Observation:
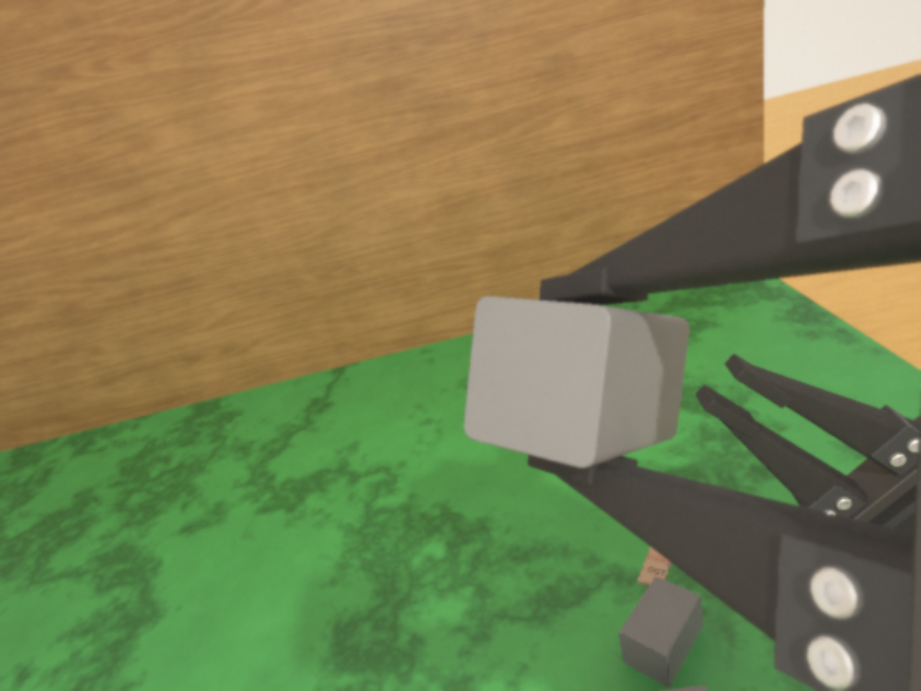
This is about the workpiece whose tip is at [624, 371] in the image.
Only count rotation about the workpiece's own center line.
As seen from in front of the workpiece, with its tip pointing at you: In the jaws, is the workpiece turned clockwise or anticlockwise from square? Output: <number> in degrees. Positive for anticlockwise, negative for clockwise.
5

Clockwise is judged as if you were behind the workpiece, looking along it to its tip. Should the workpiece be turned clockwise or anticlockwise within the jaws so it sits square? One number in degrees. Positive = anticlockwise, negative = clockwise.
5

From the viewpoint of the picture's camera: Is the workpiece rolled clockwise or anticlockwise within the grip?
Clockwise

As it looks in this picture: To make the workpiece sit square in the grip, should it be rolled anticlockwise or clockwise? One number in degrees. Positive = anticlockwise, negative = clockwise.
5
